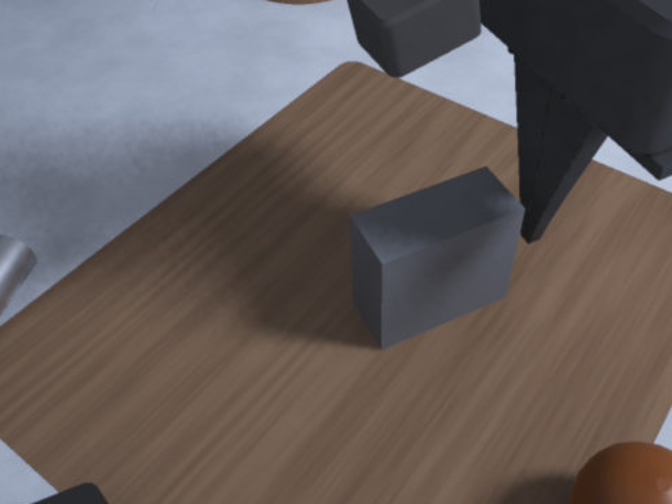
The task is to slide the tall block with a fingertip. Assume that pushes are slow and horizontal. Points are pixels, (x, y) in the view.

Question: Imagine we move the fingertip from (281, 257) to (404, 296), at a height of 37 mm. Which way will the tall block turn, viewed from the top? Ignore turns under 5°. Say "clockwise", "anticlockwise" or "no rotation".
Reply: anticlockwise
